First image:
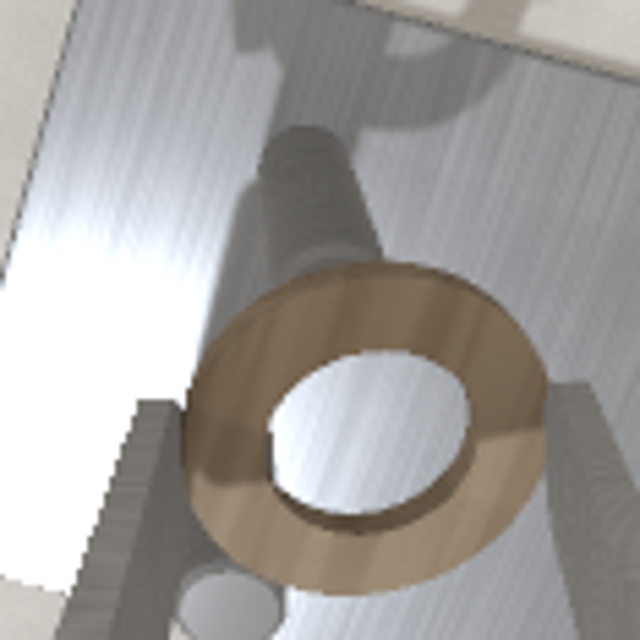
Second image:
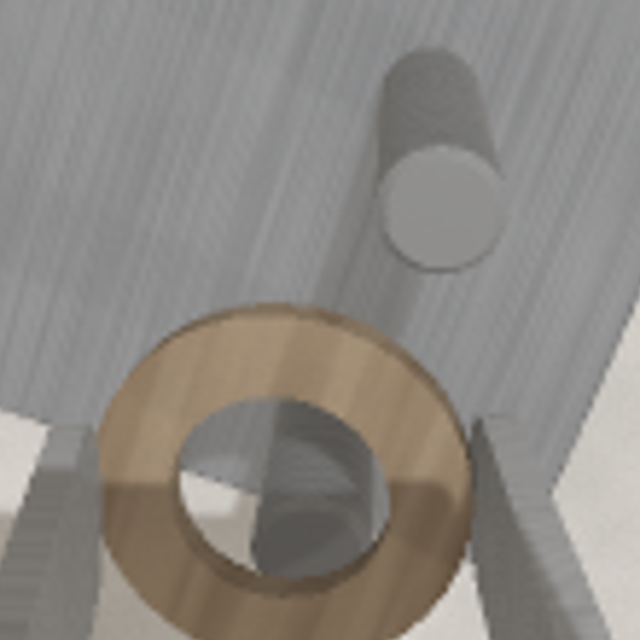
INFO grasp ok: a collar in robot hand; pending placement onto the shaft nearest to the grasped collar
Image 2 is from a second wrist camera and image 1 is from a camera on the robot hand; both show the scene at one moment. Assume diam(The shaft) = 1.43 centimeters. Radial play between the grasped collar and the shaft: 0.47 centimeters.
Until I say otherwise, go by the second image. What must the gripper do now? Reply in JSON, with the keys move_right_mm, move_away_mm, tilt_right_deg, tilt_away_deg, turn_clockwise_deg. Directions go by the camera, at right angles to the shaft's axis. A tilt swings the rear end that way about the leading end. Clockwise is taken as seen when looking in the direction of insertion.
{"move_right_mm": 3.9, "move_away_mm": 12.4, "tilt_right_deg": 6, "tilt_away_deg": 2, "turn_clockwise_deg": 0}
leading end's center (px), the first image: (364, 426)
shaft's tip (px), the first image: (335, 305)
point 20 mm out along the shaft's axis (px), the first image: (352, 377)
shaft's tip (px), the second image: (310, 554)
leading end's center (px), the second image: (285, 482)
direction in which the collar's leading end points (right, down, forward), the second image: [0.16, -0.26, 0.95]
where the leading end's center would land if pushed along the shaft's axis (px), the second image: (289, 457)
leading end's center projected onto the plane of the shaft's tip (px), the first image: (359, 403)
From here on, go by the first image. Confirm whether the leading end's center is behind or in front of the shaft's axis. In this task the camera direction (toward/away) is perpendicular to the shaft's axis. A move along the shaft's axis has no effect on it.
behind
